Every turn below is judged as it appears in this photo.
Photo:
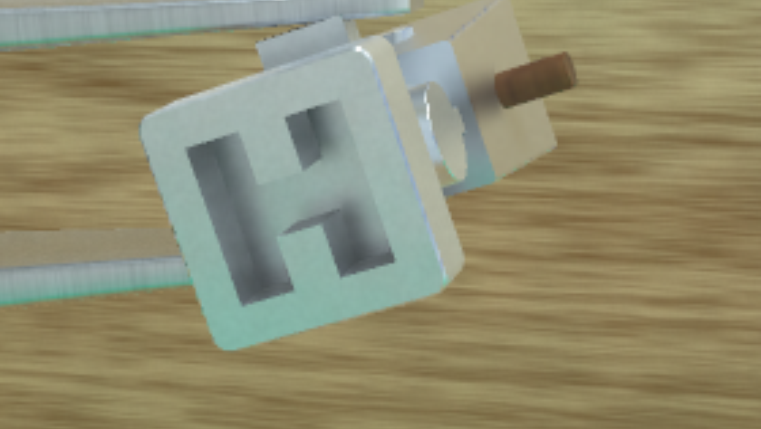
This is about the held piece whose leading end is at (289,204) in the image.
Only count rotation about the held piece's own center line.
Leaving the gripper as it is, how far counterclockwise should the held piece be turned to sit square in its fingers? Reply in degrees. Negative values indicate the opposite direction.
-13.5
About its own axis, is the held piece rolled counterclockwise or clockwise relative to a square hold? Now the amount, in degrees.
13.5 degrees counterclockwise
